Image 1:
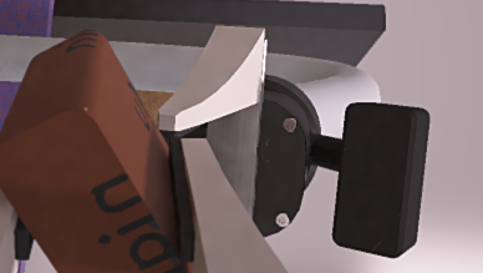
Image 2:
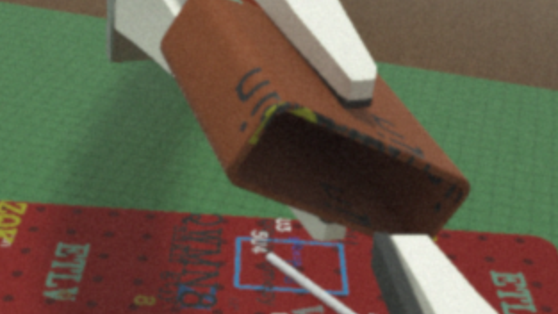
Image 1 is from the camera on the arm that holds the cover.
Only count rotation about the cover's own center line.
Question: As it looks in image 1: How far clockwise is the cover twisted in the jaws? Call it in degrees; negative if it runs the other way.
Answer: -29
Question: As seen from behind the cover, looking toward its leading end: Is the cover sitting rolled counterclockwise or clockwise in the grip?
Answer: Counterclockwise
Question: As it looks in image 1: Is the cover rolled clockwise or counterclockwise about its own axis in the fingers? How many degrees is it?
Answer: Counterclockwise, 29°
